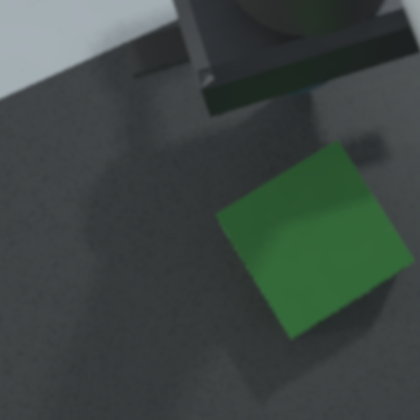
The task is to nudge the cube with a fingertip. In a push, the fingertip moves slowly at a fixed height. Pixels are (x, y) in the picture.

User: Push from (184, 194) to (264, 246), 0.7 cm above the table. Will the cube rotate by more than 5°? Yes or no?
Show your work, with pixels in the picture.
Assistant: In the picture, it goes mostly right.
The center of mass is at (313, 245). Projected to the push's height, it's at (312, 250).
The push's line passes below the center of mass.
Pushing right, below the center of mass, turns it counterclockwise.
Answer: Yes
